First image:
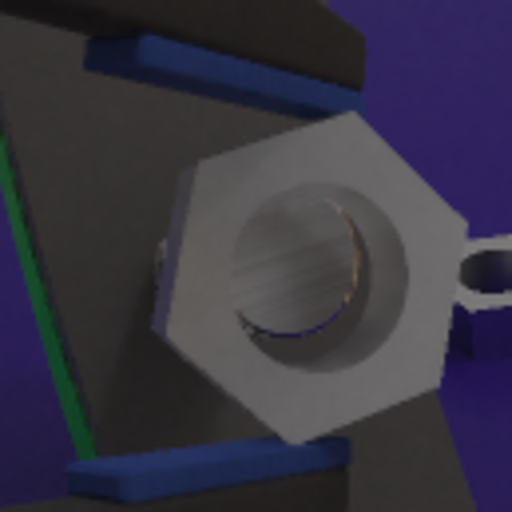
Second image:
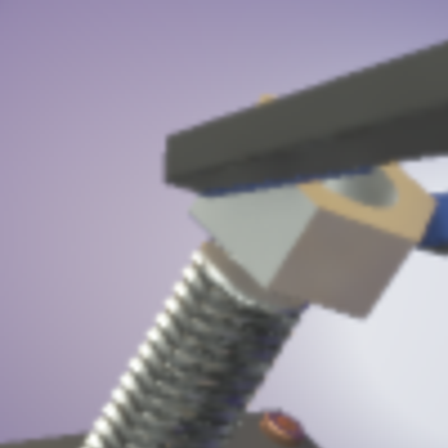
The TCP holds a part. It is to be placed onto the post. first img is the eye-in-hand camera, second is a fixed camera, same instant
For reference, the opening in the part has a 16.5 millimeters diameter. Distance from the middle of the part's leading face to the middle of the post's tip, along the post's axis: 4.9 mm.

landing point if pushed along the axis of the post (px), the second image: (270, 277)
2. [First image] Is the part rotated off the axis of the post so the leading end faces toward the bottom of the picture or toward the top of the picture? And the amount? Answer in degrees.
up, 2°
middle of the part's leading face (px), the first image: (290, 276)
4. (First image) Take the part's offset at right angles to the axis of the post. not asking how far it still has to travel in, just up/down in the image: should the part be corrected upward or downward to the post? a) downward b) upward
b
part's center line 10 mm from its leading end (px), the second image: (326, 188)
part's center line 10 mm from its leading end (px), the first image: (311, 277)
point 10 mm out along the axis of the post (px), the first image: (309, 255)
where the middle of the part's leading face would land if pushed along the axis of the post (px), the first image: (280, 277)
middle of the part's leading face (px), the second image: (288, 248)
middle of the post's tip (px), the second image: (257, 272)
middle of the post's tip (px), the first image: (287, 259)
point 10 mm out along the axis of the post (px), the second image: (292, 211)
